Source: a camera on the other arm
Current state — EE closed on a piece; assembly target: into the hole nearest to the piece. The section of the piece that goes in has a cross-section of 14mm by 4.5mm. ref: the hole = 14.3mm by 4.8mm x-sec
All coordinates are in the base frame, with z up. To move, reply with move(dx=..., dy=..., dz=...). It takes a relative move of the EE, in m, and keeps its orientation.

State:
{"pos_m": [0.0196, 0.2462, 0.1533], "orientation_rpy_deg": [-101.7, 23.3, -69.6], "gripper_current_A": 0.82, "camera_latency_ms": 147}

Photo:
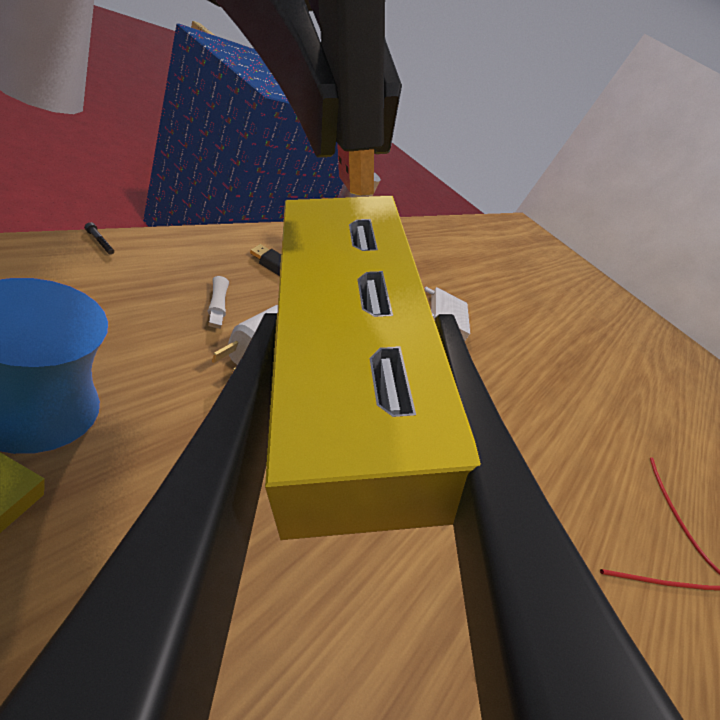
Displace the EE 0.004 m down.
move(dx=0.0000, dy=0.0000, dz=-0.0040)
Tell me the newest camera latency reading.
147 ms
